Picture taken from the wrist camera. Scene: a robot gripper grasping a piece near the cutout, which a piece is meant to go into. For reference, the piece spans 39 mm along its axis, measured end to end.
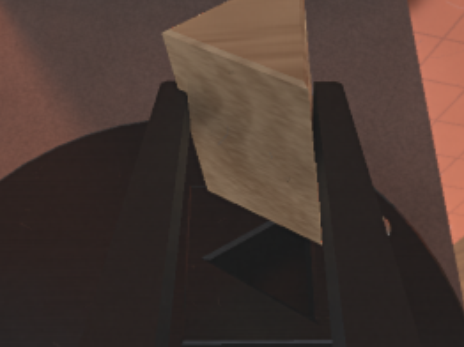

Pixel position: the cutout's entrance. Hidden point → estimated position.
[277, 258]
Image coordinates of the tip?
[281, 188]
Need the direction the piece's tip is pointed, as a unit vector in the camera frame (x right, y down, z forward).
[0.11, 0.68, 0.73]
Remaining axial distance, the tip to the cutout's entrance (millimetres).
25 mm
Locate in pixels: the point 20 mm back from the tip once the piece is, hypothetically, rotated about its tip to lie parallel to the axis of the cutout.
[286, 120]
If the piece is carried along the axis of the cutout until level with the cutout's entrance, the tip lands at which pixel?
[277, 251]
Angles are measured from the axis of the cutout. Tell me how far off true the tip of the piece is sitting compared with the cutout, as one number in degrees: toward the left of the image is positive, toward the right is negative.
-7°
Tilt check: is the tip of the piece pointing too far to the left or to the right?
right
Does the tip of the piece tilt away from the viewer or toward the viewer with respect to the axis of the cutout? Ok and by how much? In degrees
2 degrees toward
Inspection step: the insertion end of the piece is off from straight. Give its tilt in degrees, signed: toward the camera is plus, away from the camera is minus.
2°
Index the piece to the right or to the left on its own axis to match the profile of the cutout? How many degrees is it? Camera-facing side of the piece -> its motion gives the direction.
1 degree right
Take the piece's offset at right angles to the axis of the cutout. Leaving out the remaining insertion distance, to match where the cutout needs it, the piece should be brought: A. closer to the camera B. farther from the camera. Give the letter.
A
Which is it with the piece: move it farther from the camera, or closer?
Move it closer to the camera, 1 mm.
